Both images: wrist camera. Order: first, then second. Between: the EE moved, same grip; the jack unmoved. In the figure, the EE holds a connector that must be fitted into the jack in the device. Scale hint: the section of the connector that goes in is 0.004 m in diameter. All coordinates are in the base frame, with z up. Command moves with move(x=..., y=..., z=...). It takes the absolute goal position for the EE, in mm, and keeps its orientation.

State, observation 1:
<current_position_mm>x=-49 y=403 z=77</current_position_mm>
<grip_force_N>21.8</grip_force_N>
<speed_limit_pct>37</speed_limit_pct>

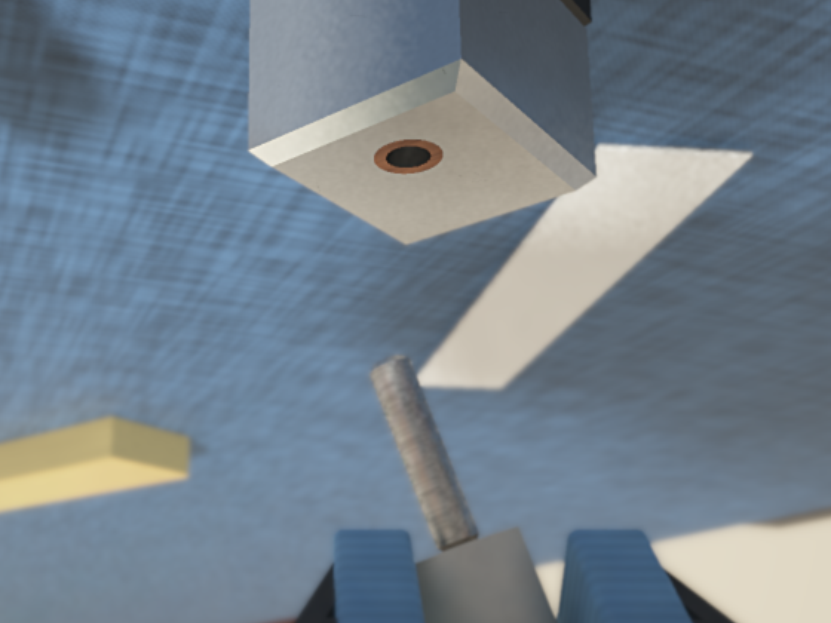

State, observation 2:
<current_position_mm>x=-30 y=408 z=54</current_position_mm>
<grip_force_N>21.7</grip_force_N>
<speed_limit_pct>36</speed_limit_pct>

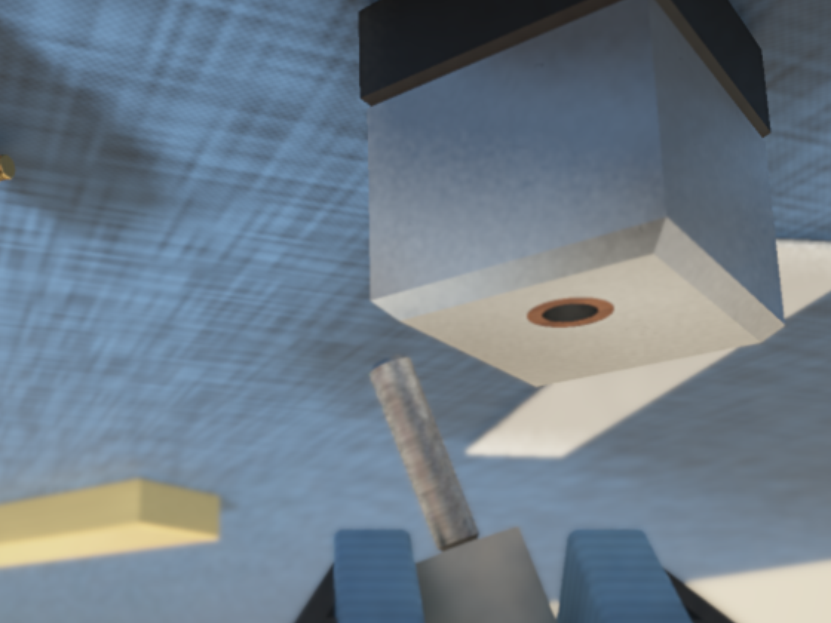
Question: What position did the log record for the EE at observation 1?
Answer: x=-49 y=403 z=77
